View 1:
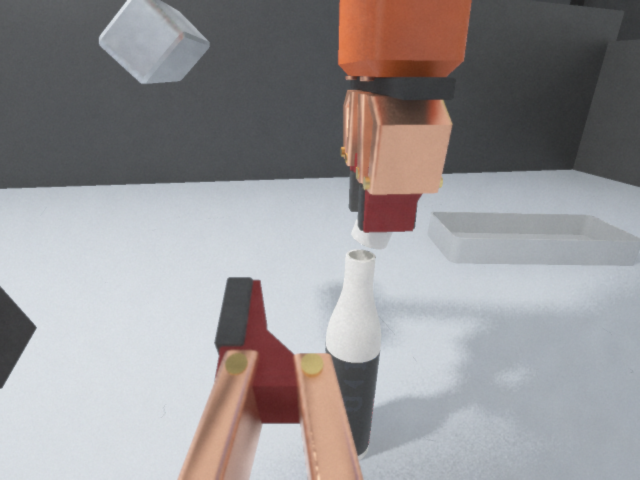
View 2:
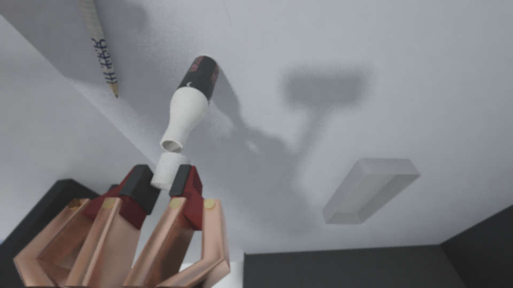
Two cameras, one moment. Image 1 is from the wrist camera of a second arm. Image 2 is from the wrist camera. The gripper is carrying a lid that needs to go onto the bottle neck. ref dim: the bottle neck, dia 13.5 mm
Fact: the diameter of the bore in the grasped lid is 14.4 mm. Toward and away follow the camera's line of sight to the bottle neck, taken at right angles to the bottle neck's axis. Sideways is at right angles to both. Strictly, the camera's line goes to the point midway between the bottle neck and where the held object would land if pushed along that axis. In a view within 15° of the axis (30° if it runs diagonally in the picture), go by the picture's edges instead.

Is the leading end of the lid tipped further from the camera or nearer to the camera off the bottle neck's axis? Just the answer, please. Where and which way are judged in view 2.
nearer

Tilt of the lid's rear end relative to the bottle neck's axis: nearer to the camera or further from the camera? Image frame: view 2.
further

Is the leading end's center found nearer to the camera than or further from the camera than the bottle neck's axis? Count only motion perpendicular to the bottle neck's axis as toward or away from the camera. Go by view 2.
further

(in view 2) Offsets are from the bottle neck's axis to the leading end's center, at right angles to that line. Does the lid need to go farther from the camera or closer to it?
Closer to the camera, by 1.4 mm.
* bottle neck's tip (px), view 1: [360, 255]
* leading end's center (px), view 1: [369, 239]
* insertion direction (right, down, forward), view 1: [-0.04, 0.93, 0.37]
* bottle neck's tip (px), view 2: [171, 146]
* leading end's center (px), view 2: [176, 158]
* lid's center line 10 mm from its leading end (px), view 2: [171, 173]
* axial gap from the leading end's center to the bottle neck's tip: 6.0 mm
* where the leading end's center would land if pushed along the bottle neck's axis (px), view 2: [179, 150]
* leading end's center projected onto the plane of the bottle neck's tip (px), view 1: [367, 251]

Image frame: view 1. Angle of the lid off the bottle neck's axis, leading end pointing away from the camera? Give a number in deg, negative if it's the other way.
2.4
